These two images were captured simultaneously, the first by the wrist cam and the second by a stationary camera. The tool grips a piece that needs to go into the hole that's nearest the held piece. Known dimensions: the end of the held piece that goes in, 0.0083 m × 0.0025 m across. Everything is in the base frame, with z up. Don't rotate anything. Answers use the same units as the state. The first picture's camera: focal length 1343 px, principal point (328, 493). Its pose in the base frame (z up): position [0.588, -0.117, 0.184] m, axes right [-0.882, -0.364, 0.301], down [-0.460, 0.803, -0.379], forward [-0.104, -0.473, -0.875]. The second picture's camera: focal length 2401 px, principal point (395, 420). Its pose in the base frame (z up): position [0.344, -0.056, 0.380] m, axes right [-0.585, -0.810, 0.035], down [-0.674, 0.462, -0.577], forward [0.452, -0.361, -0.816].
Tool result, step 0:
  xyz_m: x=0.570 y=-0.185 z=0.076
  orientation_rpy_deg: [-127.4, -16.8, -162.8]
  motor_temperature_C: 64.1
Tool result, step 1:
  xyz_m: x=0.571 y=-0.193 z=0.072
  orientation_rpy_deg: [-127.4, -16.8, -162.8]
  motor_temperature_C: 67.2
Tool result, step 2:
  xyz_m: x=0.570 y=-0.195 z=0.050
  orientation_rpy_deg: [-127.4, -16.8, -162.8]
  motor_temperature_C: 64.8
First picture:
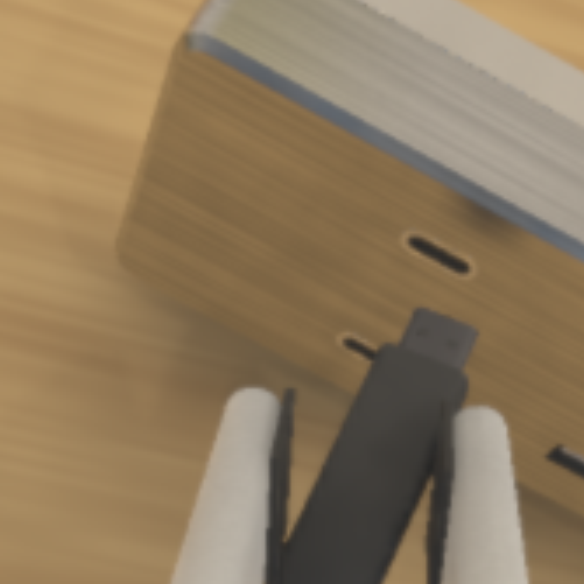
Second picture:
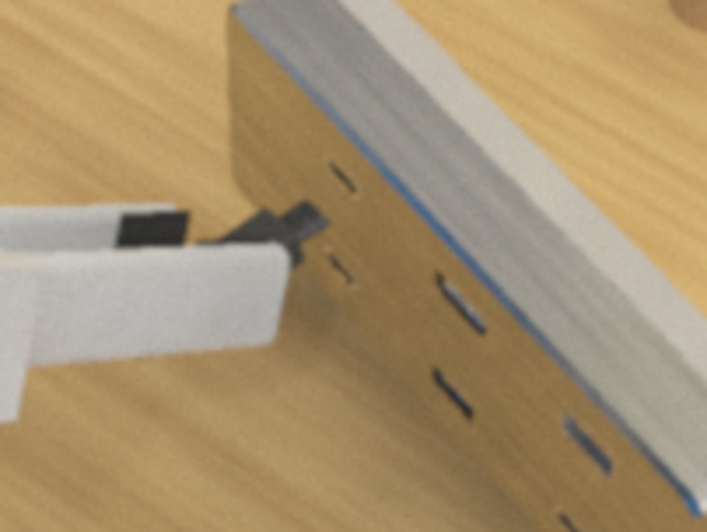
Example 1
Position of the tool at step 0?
x=0.570 y=-0.185 z=0.076
